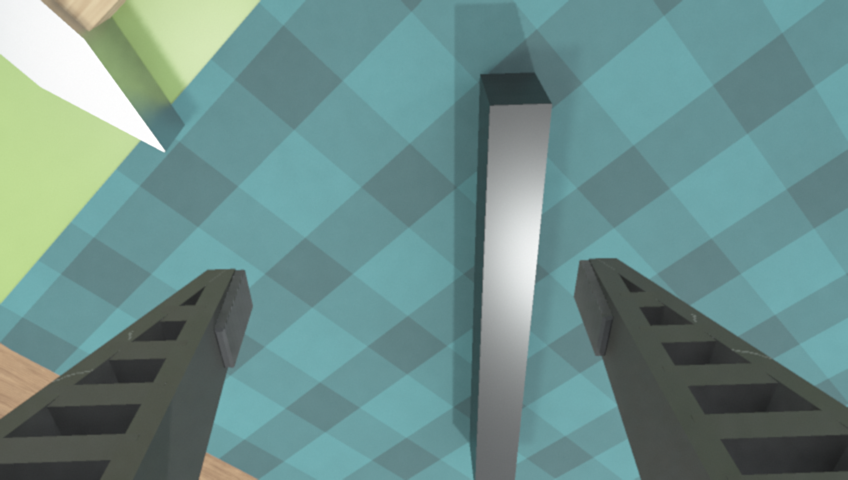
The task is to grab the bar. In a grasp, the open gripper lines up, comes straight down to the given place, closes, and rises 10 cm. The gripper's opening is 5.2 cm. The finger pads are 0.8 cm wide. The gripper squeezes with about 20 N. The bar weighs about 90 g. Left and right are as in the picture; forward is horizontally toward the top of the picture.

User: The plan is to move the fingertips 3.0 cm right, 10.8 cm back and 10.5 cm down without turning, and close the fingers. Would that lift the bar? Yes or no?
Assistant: Yes
